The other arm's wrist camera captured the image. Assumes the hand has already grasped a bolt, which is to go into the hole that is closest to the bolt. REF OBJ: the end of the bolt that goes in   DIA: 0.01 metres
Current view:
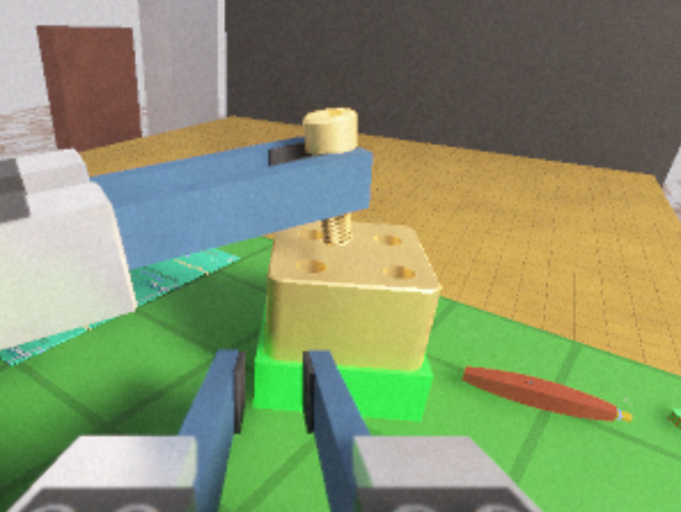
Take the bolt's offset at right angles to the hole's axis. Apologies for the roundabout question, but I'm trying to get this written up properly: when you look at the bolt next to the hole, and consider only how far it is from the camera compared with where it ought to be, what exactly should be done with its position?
Move it closer to the camera
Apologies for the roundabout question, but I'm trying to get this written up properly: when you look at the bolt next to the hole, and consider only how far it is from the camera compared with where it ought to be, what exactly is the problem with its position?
It's too far from the camera
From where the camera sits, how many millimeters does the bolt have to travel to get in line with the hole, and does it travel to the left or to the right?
7.8 mm, to the left
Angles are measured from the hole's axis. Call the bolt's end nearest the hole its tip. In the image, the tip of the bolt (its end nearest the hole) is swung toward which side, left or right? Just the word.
right
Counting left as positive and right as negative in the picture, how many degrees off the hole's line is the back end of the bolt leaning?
10°
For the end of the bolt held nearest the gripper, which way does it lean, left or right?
left
